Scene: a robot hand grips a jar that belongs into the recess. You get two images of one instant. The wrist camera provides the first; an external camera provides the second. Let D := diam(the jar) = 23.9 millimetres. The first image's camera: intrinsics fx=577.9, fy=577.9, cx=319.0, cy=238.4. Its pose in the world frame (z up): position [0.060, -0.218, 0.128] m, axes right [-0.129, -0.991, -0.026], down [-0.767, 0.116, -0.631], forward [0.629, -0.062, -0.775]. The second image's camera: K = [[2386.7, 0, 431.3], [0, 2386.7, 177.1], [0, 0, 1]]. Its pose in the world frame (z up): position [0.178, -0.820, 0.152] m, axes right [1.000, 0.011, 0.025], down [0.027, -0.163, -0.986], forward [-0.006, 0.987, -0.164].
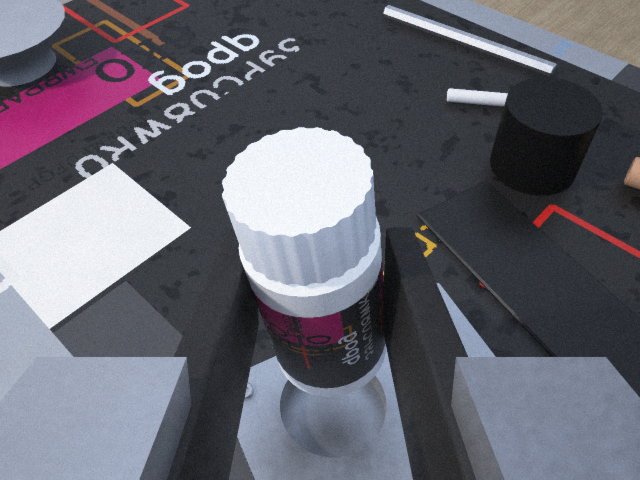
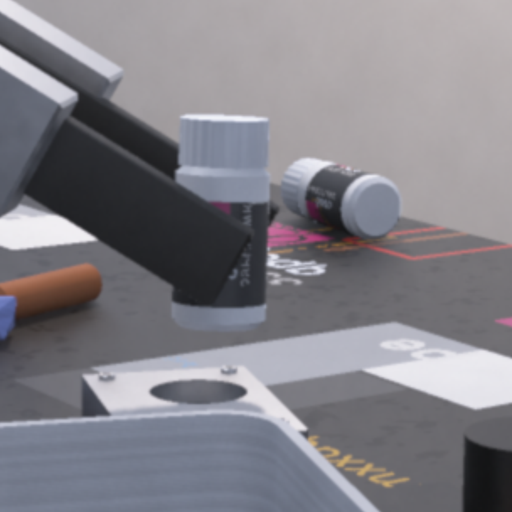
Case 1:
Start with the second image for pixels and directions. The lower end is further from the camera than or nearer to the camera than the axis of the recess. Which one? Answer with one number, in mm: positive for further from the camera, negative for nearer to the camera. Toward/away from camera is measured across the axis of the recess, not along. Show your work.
The second image: lower end at (218, 325), recess at (198, 391)
The first image: lower end at (331, 349), recess at (333, 403)
Let g be the gap along the axis, d the offset away from the second image's camera, and s the offset to the right in the second image
s ≈ 4.9 mm
In the second image it looks 16.7 mm out along the axis: 0.97 g + 0.25 d = 16.7
In the first image it looks 0.0 mm across the axis (right is positive): -0.97 d - 0.23 s = 0.0
Solving: g = 17.5 mm, d = -1.2 mm
Final answer: -1.2
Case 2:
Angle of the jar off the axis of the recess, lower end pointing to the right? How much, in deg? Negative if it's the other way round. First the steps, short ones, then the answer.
Lower end at (218, 325)
50 mm back along its center line: (224, 130)
If it were straight, that would be at (220, 132)
The difference has a component of 4.2 px to the right
At about 3.97 px/mm, that's 4.2 / 3.97 = 1.1 mm
Its top leans asin(1.1 / 50) = 1° that way, so its lower end points to the left
Final answer: -1
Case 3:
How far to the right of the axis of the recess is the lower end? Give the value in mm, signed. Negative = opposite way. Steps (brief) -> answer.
Lower end at (218, 325), recess at (198, 391)
Gap along the axis ≈ 17.5 mm
Pushed straight in, it lands at (217, 392)
Its miss has a component of 19.1 px to the right
Scale that way ≈ 3.91 px/mm
Offset = 19.1 / 3.91 = 4.9 mm
Final answer: 4.9
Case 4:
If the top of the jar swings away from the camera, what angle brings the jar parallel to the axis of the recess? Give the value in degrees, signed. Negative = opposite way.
-5
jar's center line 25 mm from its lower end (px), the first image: (318, 284)
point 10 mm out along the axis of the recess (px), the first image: (332, 385)
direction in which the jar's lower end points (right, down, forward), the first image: [0.12, 0.63, 0.77]
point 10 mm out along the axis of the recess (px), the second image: (198, 353)
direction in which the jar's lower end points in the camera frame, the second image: [-0.04, 1.00, 0.07]
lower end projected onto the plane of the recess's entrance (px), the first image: (332, 383)
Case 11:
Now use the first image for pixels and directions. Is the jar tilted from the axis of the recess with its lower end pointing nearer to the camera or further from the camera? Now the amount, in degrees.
0°
